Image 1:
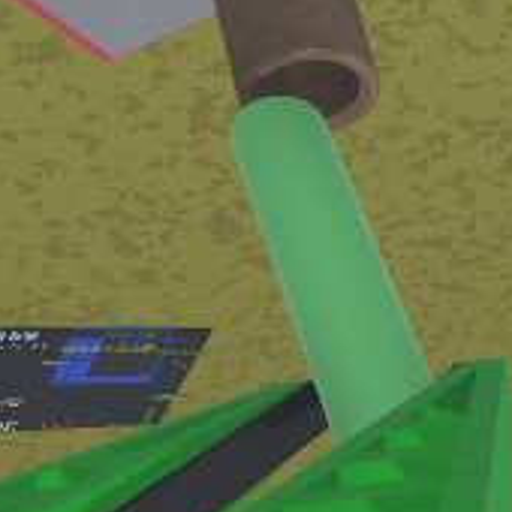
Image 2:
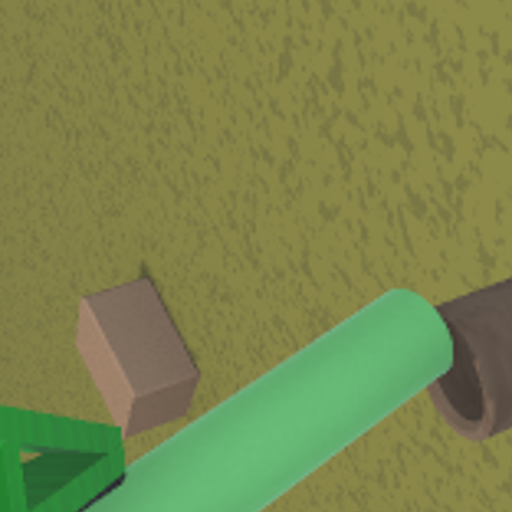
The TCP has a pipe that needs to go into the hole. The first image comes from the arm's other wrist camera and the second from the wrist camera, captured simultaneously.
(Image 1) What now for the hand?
Tilt the pipe's back end 4.2 degrees left and 14.9 degrees away from the camera, pivoting on its tip. Move the pipe 4.6 mm right and 3.9 mm towards the camera. Then slide it straight in.
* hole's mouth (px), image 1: (312,96)
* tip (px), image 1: (279,133)
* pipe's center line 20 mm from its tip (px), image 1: (321,244)
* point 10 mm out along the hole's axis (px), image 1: (331,165)
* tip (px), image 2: (416,332)
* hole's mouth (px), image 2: (451,377)
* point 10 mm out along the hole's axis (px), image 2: (374,408)
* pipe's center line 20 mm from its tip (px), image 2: (286,424)
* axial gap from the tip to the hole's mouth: 1.6 mm
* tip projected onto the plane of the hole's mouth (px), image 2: (429,327)
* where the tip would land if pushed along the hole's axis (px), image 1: (276,122)
